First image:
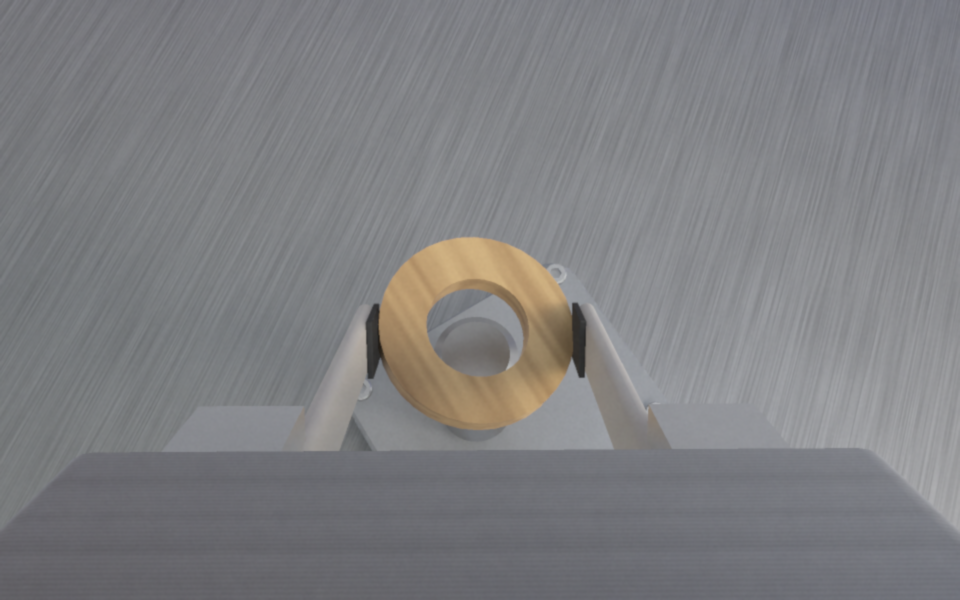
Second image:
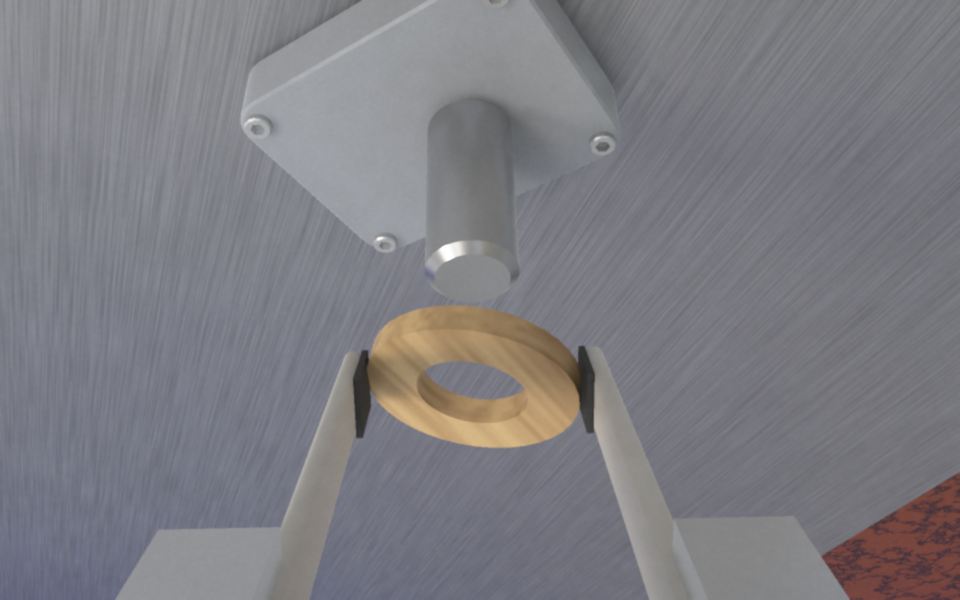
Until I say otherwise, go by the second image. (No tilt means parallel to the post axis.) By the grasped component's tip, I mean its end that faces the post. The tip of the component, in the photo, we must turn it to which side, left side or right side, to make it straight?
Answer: left
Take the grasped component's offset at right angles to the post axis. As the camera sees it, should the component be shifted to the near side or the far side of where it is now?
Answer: the far side
